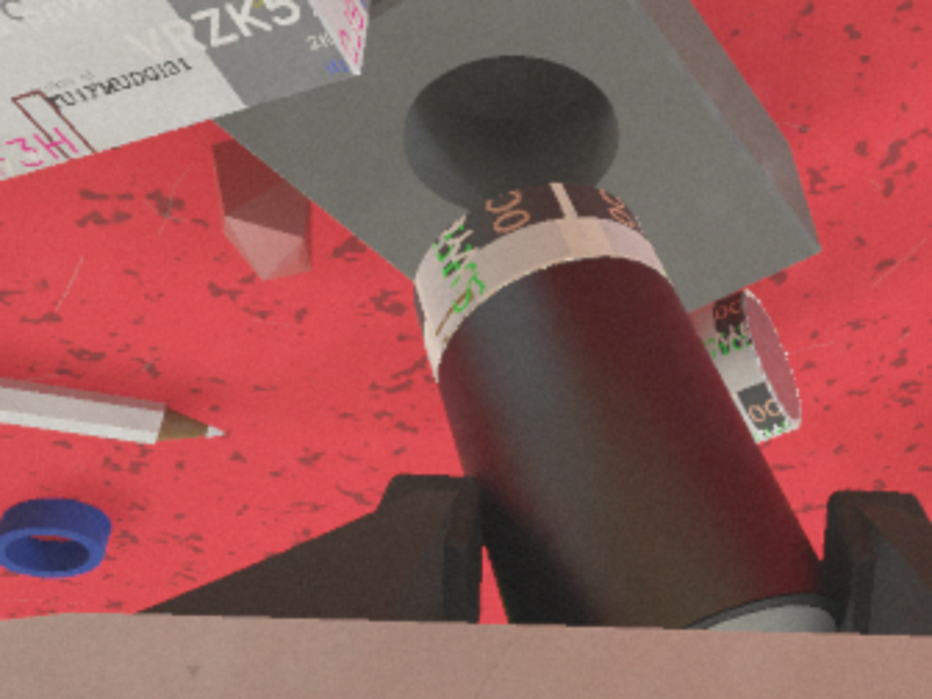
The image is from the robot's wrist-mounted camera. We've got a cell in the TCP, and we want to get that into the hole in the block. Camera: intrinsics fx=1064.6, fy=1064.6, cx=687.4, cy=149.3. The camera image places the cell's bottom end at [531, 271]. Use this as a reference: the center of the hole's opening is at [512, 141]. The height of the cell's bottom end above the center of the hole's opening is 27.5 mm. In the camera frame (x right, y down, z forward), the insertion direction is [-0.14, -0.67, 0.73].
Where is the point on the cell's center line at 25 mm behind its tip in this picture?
[589, 412]

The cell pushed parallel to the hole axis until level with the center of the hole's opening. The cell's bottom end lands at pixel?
[525, 140]

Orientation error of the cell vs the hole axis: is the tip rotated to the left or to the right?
Left

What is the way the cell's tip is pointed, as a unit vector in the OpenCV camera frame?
[-0.39, -0.62, 0.68]

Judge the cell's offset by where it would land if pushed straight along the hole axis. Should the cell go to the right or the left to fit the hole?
It should go to the left.

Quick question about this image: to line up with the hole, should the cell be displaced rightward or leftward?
It should be displaced leftward.

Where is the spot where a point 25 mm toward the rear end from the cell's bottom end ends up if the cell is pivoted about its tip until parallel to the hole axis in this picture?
[537, 425]

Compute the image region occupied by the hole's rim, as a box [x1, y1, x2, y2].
[402, 55, 619, 215]

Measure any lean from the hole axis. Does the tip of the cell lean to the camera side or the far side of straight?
It leans to the far side, by 1.9°.

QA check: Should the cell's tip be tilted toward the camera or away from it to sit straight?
The tip should be tilted 1.9° toward the camera.

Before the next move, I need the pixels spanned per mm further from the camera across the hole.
4.7
